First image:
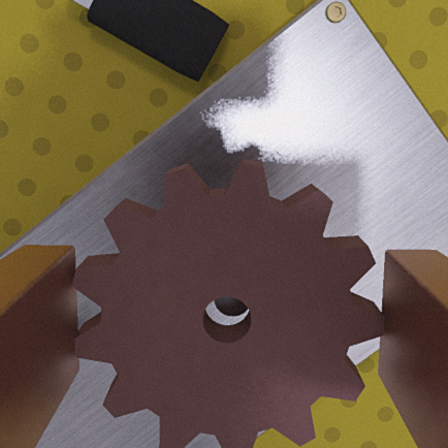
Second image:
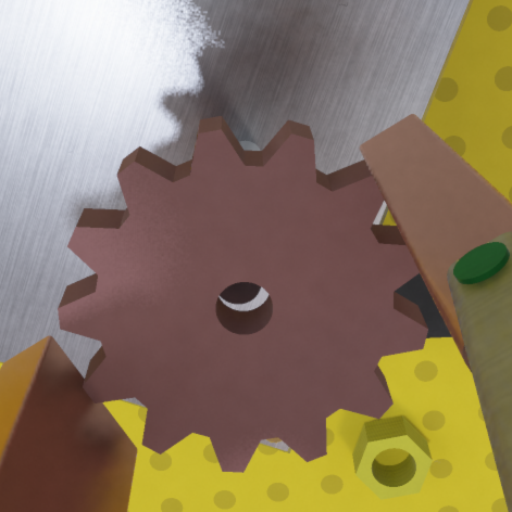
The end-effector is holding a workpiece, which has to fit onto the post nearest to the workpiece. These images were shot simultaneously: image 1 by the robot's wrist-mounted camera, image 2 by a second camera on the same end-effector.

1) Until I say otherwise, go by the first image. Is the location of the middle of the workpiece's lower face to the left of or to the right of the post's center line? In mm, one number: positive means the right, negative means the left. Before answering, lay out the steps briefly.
Leading end at [227, 303], post at [233, 298]
Gap along the axis ≈ 2.5 mm
Pushed straight on, it lands at [226, 298]
Its miss has a component of 6.2 px to the left
Scale that way ≈ 5.67 px/mm
Offset = 6.2 / 5.67 = 1.1 mm
=> -1.1
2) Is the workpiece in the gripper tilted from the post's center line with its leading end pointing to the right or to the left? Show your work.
Leading end at [227, 303]
10 mm back along its center line: [226, 326]
If it were straight, that would be at [229, 326]
The difference has a component of 2.3 px to the left
At about 6.45 px/mm, that's 2.3 / 6.45 = 0.4 mm
Its back end leans asin(0.4 / 10) = 2° that way, so its leading end points to the right
=> Right
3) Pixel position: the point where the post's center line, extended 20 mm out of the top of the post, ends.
[238, 346]
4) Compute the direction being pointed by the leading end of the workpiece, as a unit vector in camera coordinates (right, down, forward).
[0.01, -0.17, 0.99]
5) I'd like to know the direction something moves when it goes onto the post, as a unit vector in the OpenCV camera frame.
[-0.03, -0.17, 0.98]
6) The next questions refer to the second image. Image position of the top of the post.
[237, 282]
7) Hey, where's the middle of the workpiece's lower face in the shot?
[243, 285]
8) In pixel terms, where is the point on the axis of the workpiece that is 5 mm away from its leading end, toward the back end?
[244, 300]
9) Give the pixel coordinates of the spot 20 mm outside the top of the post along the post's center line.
[234, 349]
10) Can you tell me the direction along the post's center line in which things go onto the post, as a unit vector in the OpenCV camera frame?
[0.03, -0.26, 0.97]
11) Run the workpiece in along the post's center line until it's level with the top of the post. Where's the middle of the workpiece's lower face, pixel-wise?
[243, 278]
